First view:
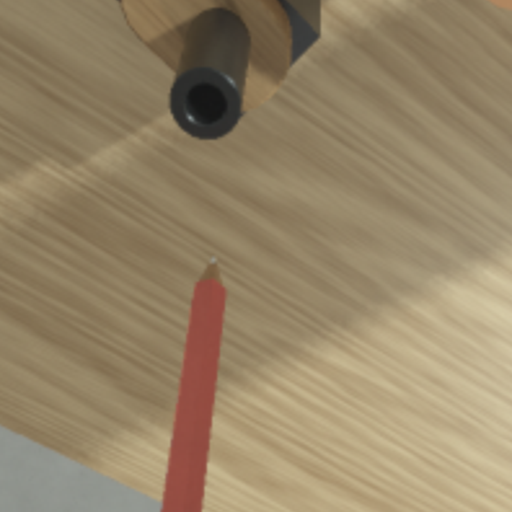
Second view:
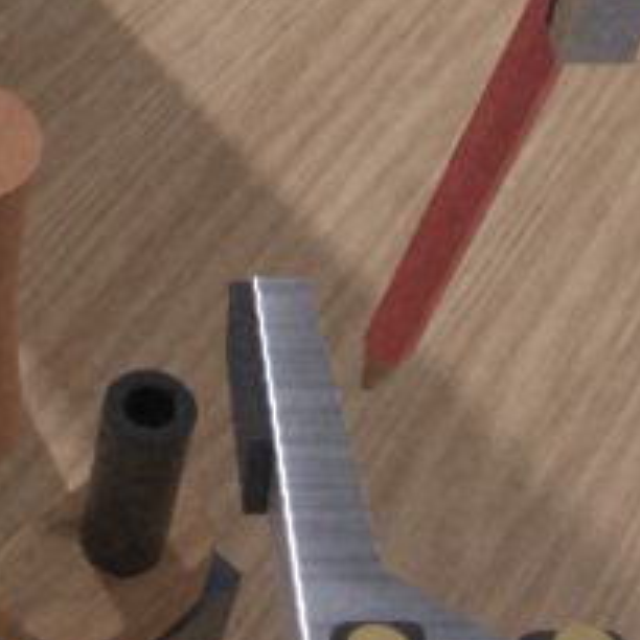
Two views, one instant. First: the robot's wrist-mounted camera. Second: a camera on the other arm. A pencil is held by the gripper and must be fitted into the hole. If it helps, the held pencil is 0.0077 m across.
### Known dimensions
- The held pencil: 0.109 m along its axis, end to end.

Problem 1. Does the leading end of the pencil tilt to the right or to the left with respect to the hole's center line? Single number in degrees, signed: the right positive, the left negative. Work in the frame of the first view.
-1

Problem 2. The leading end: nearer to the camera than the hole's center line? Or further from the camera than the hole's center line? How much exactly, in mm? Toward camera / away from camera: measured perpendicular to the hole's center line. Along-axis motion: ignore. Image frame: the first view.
further, 31.0 mm

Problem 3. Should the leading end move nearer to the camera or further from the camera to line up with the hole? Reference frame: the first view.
nearer

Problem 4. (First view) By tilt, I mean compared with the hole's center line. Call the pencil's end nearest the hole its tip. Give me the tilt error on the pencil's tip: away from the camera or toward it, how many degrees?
Toward the camera, 5°

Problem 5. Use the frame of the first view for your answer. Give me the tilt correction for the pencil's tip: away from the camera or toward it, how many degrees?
Away from the camera, 5°

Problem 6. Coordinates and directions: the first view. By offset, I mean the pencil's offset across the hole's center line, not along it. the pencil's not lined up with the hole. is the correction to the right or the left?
to the left
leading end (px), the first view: (214, 258)
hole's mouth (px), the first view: (205, 105)
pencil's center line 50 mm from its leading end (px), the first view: (194, 411)
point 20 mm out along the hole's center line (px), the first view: (196, 145)
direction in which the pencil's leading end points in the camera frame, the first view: [0.01, -0.75, 0.67]
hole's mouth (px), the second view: (150, 405)
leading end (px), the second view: (360, 398)
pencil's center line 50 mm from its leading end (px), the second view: (476, 171)
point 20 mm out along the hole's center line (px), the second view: (168, 321)
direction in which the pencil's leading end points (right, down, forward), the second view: [-0.18, 0.65, 0.74]
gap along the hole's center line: 4.0 mm
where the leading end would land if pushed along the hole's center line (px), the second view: (355, 414)
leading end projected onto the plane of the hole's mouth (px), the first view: (215, 249)
